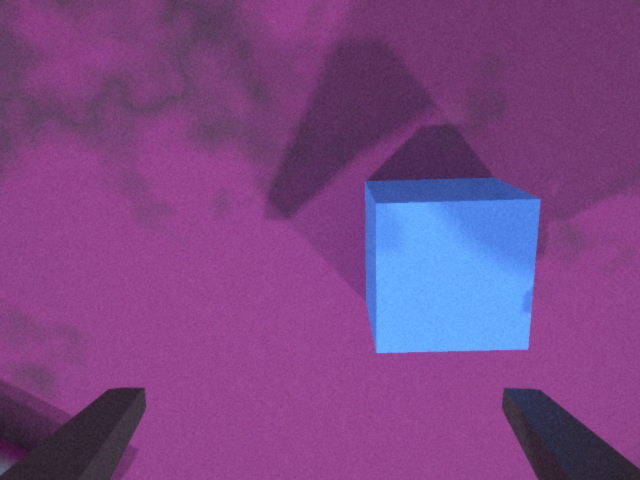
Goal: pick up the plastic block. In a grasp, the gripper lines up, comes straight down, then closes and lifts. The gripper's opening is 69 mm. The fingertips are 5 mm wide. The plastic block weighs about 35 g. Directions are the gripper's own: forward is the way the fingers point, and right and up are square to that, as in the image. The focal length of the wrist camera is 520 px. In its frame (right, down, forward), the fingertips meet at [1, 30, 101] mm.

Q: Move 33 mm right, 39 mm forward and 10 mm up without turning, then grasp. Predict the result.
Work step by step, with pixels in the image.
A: Open fingertips: [316, 278] and [582, 278]
Their height above the table: 13 mm
Way in: clear.
The fingers overlap it by 17 mm from their tips.
Width at the pads: 35 mm
Once gripped, the pads press on it head-on.
Weight: about 35 g
Center of mass: [440, 258], 6 mm horizontally from the middle of where it's gripped
The pads can hold that.
Answer: It's held firmly, and lifts cleanly.
